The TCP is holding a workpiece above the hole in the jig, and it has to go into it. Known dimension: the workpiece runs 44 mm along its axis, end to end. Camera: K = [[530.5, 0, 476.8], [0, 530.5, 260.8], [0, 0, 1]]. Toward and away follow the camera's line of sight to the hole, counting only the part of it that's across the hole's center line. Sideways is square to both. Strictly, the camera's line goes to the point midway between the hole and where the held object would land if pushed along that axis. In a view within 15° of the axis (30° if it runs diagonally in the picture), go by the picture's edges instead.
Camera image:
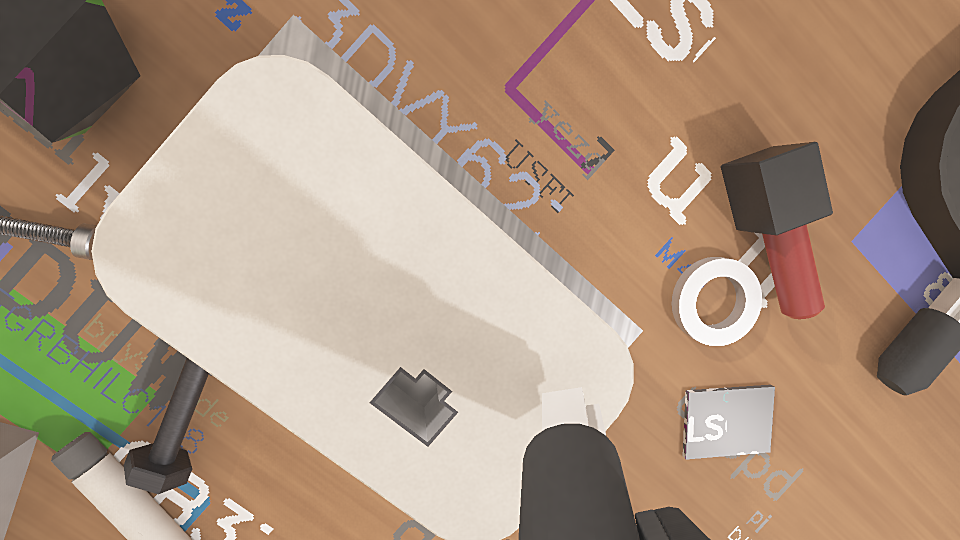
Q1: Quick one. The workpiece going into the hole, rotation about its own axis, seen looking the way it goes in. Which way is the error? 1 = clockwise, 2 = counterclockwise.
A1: 1
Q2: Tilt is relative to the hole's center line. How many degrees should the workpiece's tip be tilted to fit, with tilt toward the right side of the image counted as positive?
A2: -15°
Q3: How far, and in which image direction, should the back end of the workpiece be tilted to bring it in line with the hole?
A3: 15° to the right
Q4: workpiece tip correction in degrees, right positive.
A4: -15
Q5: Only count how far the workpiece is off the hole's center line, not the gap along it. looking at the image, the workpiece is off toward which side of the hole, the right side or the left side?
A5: the right side
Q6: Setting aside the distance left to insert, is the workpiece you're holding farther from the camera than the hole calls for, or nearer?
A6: Farther
